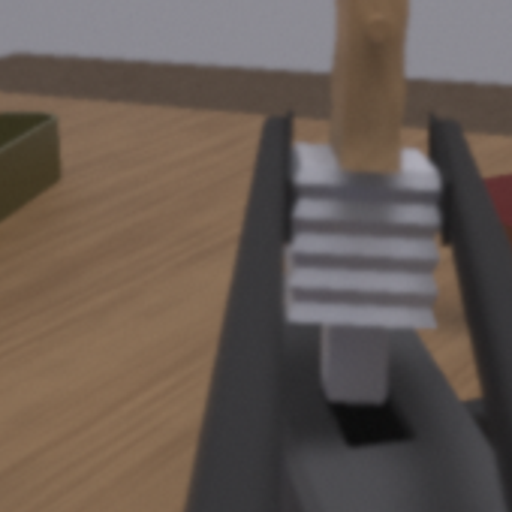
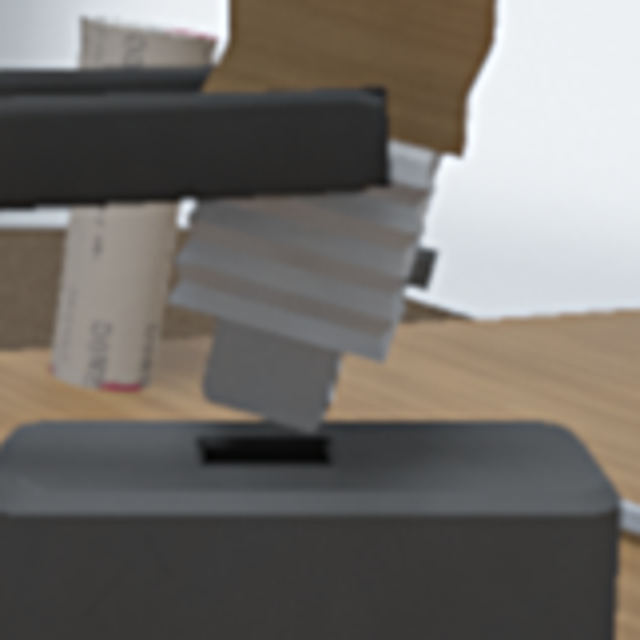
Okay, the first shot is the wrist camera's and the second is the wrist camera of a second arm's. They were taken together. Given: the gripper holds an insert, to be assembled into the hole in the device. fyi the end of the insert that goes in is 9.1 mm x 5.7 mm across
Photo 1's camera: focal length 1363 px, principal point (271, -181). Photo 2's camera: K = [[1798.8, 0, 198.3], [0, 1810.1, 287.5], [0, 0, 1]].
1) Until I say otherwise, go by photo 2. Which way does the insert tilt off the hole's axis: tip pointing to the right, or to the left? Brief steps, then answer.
Tip at (265, 405)
20 mm back along its center line: (330, 144)
If it were straight, that would be at (267, 132)
The difference has a component of 62.9 px to the right
At about 14.23 px/mm, that's 62.9 / 14.23 = 4.4 mm
Its tail end leans asin(4.4 / 20) = 13° that way, so its tip points to the left
Final answer: left
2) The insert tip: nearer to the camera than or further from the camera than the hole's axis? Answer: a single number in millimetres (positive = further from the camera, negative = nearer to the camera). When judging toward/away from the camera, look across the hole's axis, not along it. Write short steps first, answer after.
Photo 2: tip at (265, 405), hole at (265, 450)
Photo 1: tip at (351, 387), hole at (367, 413)
Let g be the gap along the axis, d the offset away from photo 2's camera, and s the offset to the right in photo 2
s ≈ -0.1 mm
In photo 2 it looks 3.3 mm out along the axis: 0.95 g + 0.3 d = 3.3
In photo 1 it looks -1.5 mm across the axis (right is positive): -0.97 d - 0.25 s = -1.5
Solving: g = 3.0 mm, d = 1.6 mm
Final answer: +1.6
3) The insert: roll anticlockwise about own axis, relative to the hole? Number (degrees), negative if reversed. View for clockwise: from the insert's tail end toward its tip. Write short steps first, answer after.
Across its tip, its midline runs from (212, 389) to (318, 421)
Matched to the hole, that would run from (210, 393) to (318, 416)
So it's rolled about 12° clockwise
Final answer: -12
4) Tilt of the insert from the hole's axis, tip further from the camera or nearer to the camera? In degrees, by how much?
further, 6°
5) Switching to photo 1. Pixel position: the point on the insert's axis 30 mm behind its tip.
(366, 74)
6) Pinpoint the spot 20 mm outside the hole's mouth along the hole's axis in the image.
(368, 218)
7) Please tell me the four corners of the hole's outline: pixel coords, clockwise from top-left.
(325, 391), (382, 384), (411, 437), (351, 445)
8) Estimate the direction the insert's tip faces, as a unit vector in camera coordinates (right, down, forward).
[-0.05, 0.99, -0.10]
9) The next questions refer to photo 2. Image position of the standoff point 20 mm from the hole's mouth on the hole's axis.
(268, 176)
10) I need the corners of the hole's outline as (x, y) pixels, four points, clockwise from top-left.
(201, 438), (327, 438), (333, 463), (201, 463)
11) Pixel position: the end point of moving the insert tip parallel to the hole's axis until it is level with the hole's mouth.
(264, 444)
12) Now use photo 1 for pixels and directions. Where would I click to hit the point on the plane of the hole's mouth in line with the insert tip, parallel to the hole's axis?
(351, 416)
